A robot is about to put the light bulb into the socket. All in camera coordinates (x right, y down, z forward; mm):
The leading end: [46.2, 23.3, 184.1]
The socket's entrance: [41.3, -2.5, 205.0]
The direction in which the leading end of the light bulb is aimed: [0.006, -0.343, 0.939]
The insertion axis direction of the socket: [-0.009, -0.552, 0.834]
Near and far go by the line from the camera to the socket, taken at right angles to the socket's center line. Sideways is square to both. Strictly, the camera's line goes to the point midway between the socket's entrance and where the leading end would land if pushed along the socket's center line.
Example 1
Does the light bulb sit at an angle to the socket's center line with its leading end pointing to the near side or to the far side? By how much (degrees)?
13 degrees to the far side
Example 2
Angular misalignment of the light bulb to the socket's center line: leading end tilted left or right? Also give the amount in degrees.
4 degrees left
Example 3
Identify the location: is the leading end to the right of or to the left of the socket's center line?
right
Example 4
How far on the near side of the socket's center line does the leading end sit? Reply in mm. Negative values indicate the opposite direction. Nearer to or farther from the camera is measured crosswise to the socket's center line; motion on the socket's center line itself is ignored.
-11.0
